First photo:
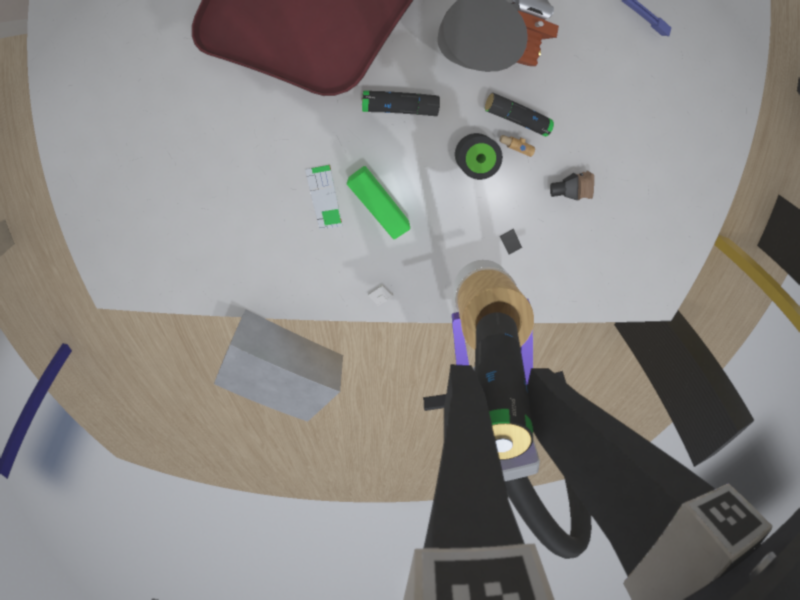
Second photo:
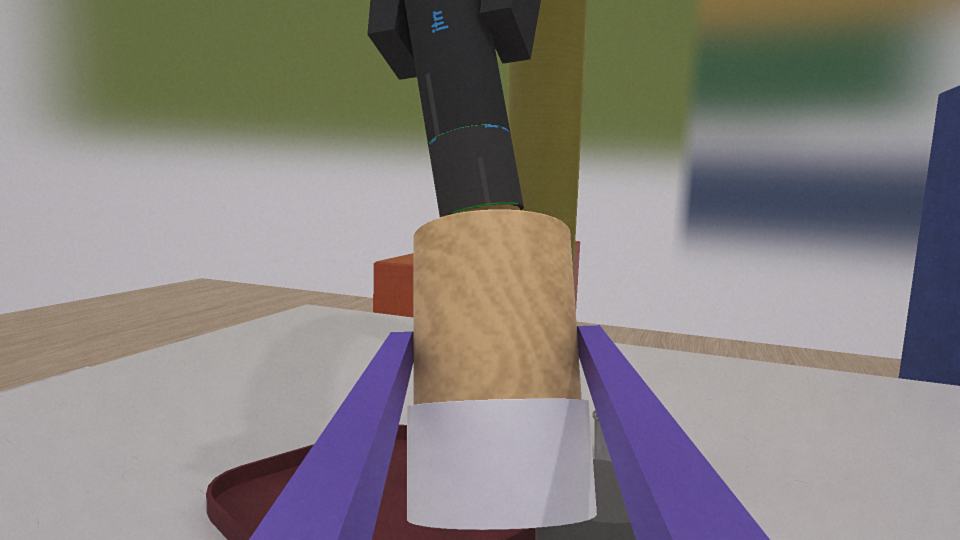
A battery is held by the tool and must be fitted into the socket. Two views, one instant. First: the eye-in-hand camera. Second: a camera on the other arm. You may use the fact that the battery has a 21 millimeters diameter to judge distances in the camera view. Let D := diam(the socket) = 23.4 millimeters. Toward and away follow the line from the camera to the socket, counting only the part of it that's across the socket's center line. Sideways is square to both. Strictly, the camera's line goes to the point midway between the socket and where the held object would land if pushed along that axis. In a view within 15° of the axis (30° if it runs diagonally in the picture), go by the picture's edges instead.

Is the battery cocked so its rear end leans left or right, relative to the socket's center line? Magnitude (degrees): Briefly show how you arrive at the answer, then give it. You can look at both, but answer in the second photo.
Tip at (482, 216)
50 mm back along its center line: (450, 29)
If it were straight, that would be at (476, 39)
The difference has a component of 25.5 px left
At about 3.8 px/mm, that's 25.5 / 3.8 = 6.7 mm
Its rear end leans asin(6.7 / 50) = 8° that way, so its tip points right
So: 8° left
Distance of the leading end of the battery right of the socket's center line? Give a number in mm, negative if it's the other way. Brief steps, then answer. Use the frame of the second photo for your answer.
Tip at (482, 216), socket at (491, 236)
Gap along the axis ≈ 4.8 mm
Pushed straight in, it lands at (483, 234)
Its miss has a component of 8.4 px left
Scale that way ≈ 4.06 px/mm
Offset = 8.4 / 4.06 = 2.1 mm
So: -2.1
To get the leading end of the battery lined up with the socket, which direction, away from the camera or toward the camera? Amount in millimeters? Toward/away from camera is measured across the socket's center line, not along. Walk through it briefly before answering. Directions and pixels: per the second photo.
The second photo: tip at (482, 216), socket at (491, 236)
The first photo: tip at (496, 330), socket at (498, 323)
Let g be the gap along the axis, d the offset away from the second photo's camera, and s the offset to the right in the second photo
s ≈ -2.1 mm
In the second photo it looks 5.0 mm out along the axis: 0.95 g - 0.31 d = 5.0
In the first photo it looks 2.7 mm out along the axis: 0.41 g - 0.88 d + 0.23 s = 2.7
Solving: g = 4.8 mm, d = -1.4 mm
So: 1.4 mm away
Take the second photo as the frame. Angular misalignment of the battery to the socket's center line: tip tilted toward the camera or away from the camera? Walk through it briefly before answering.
Tip at (482, 216)
50 mm back along its center line: (450, 29)
If it were straight, that would be at (476, 39)
The difference has a component of 14.4 px toward the camera
At about 2.36 px/mm, that's 14.4 / 2.36 = 6.1 mm
Its rear end leans asin(6.1 / 50) = 7° that way, so its tip points away from the camera
So: away
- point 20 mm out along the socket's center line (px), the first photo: (505, 340)
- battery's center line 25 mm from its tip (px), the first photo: (498, 360)
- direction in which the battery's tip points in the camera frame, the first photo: [0.22, -0.43, 0.88]
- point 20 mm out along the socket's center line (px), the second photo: (488, 161)
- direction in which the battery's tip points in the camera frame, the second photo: [0.17, 0.98, -0.13]
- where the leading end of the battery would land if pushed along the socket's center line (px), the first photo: (495, 326)
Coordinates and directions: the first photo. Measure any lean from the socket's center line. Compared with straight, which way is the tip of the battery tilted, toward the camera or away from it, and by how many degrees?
Toward the camera, 5°
